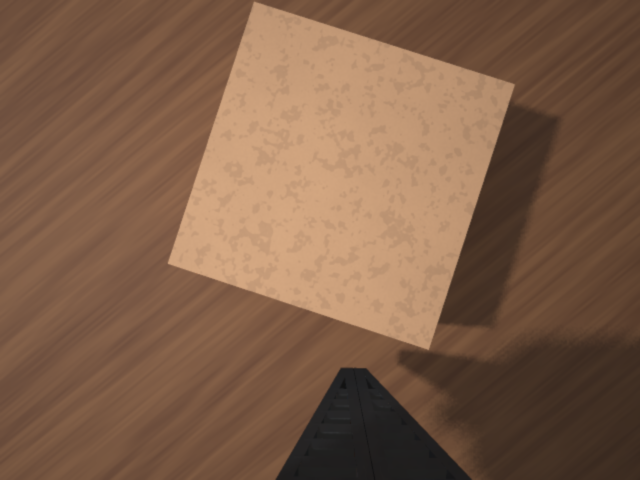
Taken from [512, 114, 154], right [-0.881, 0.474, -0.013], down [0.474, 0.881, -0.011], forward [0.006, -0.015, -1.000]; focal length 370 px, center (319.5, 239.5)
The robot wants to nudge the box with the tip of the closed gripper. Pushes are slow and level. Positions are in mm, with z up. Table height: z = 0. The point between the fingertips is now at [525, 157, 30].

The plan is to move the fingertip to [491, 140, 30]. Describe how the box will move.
It slides, and turns counterclockwise by about 15° (seen from above).

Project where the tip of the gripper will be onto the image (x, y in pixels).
[417, 283]

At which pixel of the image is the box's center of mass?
[338, 185]

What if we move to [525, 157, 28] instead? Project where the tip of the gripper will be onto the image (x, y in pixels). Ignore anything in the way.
[352, 373]
